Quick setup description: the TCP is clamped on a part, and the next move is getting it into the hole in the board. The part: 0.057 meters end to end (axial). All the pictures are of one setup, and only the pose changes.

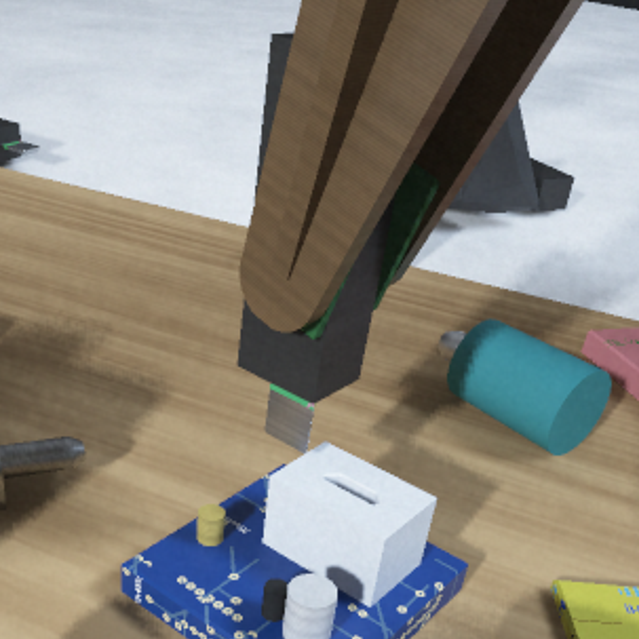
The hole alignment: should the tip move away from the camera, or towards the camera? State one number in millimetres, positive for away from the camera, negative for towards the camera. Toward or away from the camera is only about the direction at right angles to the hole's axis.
-6.6

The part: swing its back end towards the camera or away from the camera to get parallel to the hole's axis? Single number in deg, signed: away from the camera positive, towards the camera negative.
0

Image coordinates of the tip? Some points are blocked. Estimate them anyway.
[287, 441]

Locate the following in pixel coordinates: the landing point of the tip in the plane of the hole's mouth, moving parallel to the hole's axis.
[286, 453]

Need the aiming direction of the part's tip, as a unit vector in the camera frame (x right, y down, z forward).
[-0.10, 0.80, 0.60]

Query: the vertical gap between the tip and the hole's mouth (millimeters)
2.4

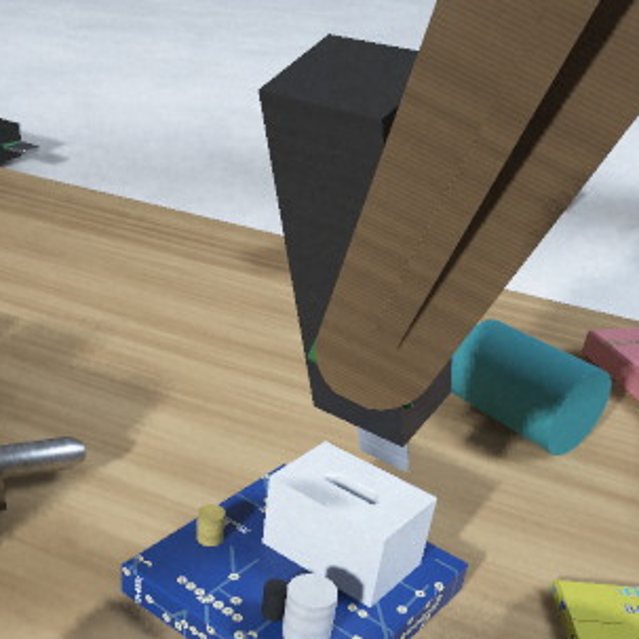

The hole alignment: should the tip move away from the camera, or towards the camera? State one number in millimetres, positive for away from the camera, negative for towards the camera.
+1.8

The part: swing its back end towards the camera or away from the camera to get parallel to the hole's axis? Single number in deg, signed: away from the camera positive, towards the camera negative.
+18

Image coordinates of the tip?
[387, 457]

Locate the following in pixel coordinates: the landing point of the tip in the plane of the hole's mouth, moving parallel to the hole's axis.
[378, 498]

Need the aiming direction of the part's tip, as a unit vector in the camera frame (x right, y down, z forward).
[0.18, 0.61, 0.77]

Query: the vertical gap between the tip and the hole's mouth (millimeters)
7.5

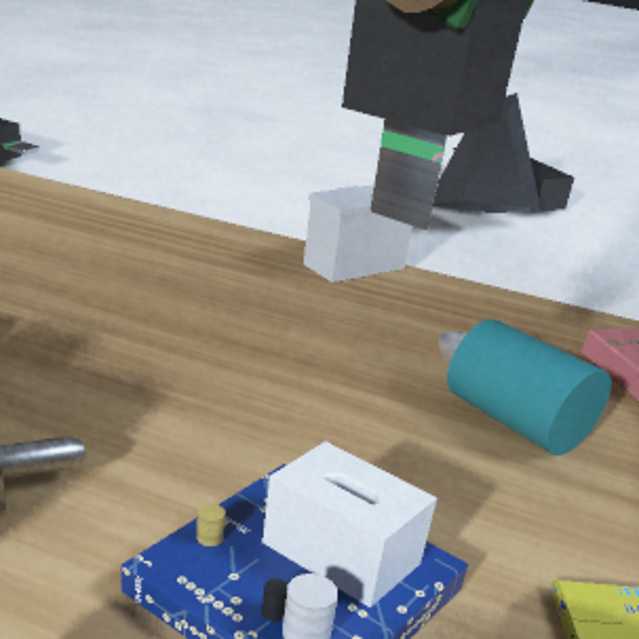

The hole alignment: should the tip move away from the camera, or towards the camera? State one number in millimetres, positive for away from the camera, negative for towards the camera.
0.0

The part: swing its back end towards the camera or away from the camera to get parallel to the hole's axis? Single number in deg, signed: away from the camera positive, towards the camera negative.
0

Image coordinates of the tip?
[401, 219]

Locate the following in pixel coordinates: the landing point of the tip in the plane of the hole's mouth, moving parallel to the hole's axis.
[353, 487]

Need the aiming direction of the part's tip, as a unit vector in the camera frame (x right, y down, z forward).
[-0.07, 0.80, 0.60]

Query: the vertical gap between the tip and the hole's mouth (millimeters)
41.7

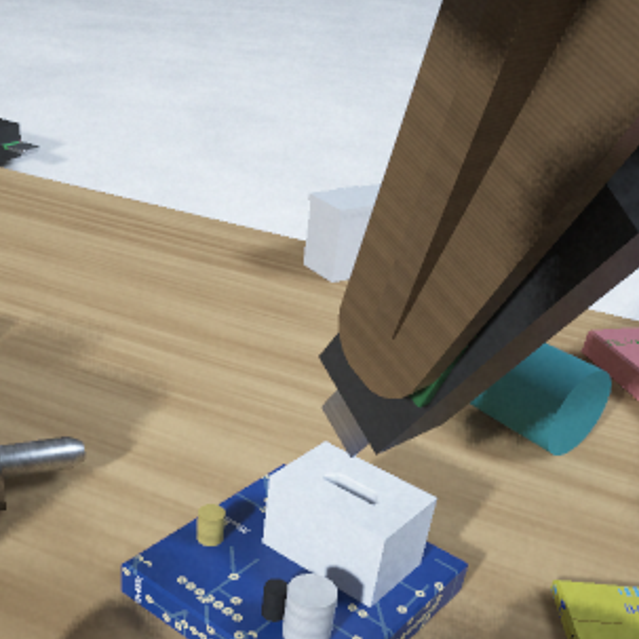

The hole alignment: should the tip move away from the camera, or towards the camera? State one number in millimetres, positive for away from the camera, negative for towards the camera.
+5.6

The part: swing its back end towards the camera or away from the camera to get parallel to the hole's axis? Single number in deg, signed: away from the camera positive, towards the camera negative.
+28

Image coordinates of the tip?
[340, 431]

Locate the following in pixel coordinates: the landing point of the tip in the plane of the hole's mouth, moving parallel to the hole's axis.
[328, 504]

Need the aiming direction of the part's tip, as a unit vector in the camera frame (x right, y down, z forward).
[-0.33, 0.34, 0.88]

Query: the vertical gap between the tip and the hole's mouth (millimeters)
13.1

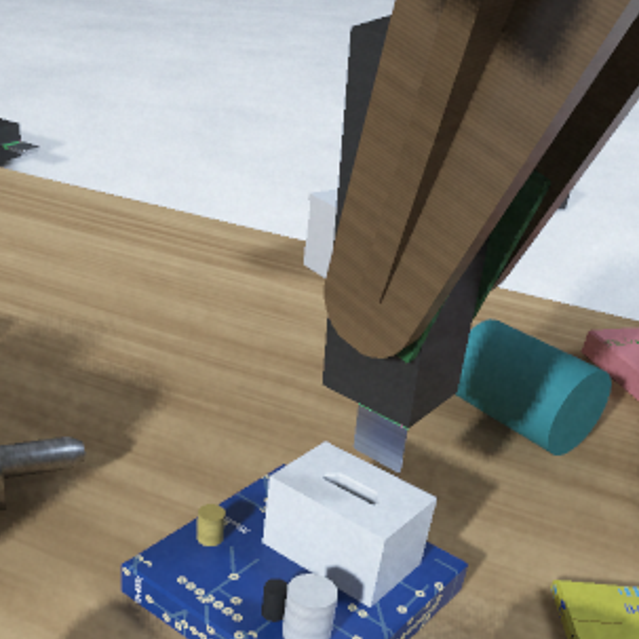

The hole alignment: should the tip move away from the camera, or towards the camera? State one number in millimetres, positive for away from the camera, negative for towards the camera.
+1.5

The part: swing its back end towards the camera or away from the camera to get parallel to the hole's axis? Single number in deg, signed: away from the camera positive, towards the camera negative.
+6

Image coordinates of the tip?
[379, 458]

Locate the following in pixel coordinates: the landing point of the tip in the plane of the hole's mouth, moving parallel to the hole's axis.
[371, 496]

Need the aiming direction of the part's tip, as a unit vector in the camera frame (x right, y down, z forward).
[-0.01, 0.75, 0.67]

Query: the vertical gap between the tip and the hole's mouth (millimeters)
7.0

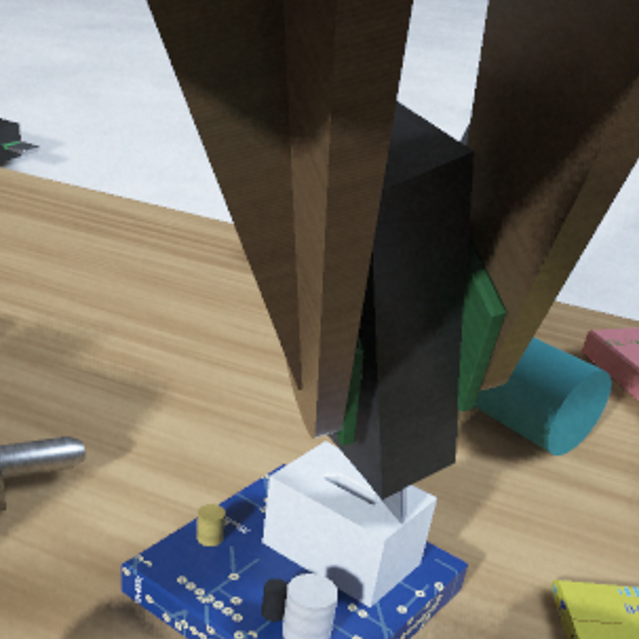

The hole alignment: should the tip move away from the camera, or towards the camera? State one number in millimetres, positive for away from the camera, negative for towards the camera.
+3.7

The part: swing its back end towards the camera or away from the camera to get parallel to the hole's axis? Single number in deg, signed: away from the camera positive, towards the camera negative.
+16

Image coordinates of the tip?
[390, 504]

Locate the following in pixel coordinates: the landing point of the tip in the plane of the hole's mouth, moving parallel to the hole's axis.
[389, 508]

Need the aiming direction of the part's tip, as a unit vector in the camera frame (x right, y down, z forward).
[0.14, 0.63, 0.76]

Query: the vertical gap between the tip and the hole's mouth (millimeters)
0.8

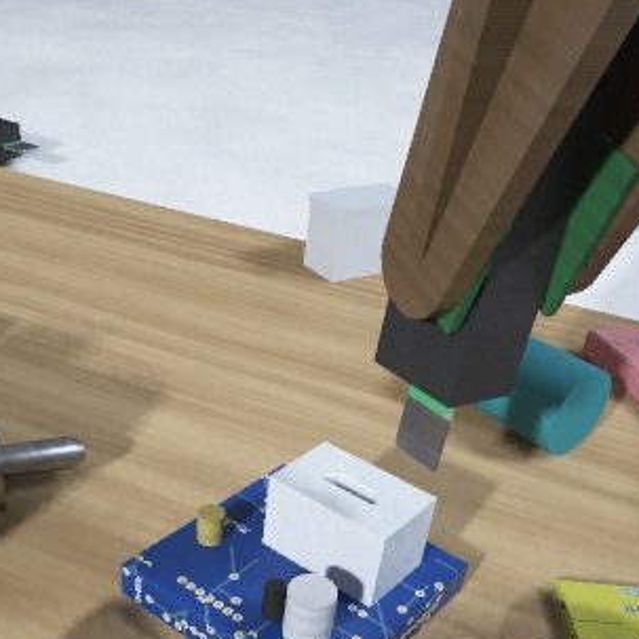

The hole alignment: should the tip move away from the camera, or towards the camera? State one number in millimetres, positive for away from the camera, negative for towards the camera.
+4.0

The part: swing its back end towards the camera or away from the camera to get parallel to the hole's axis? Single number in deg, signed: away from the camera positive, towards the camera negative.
-5

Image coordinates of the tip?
[418, 457]

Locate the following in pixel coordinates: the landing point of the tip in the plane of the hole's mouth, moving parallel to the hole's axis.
[405, 513]

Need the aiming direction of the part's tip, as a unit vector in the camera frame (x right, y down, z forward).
[-0.14, 0.83, 0.54]

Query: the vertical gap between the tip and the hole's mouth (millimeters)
10.1

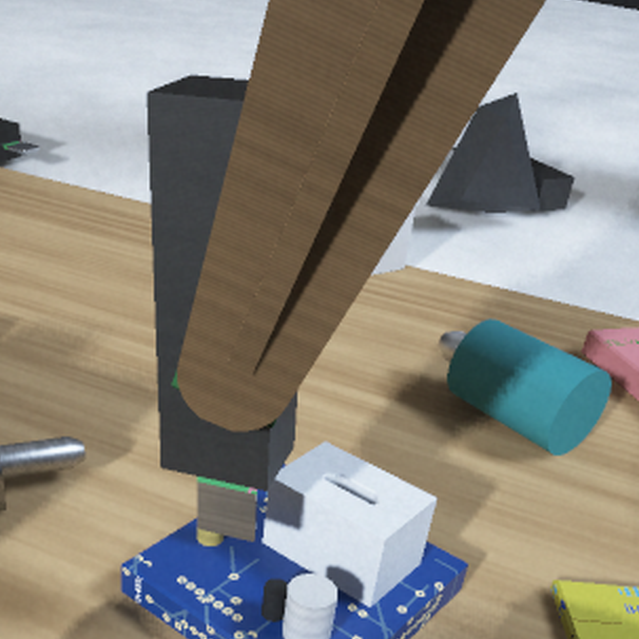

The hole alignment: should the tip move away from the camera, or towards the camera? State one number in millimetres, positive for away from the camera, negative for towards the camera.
+15.6

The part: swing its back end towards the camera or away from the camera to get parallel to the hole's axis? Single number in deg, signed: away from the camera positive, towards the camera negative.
-2

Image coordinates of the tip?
[228, 532]

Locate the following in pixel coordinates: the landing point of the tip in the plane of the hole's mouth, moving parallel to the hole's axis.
[227, 534]

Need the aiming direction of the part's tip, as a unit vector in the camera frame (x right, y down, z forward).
[-0.02, 0.82, 0.57]

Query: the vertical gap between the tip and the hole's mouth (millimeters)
0.4
